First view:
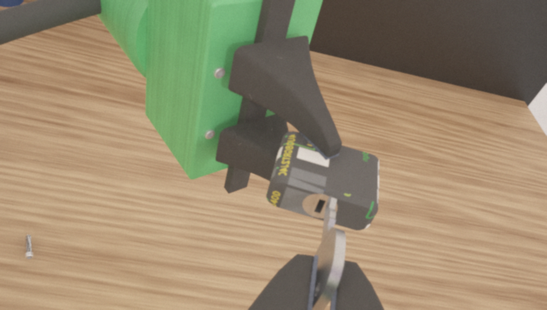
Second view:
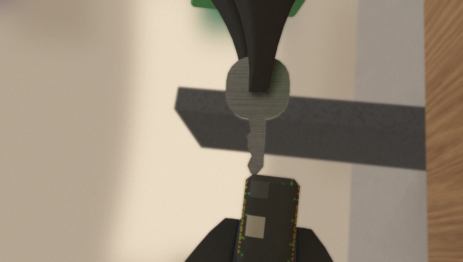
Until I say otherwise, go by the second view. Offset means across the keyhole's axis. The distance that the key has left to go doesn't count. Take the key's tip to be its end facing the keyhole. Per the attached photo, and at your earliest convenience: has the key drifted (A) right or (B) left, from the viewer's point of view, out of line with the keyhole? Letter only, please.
B
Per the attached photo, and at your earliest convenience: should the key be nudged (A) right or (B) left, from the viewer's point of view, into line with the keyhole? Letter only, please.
A
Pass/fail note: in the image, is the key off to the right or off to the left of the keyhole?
Off to the left
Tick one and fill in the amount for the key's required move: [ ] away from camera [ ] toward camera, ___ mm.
Toward camera, 2.8 mm
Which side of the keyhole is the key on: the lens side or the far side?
the far side
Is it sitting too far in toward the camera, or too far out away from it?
Too far out away from it
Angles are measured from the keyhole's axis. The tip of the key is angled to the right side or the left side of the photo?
It is angled to the right side.
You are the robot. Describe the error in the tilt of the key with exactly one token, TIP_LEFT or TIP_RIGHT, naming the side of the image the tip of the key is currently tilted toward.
TIP_RIGHT
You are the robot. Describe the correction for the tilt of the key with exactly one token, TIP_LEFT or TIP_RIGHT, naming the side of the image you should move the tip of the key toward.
TIP_LEFT
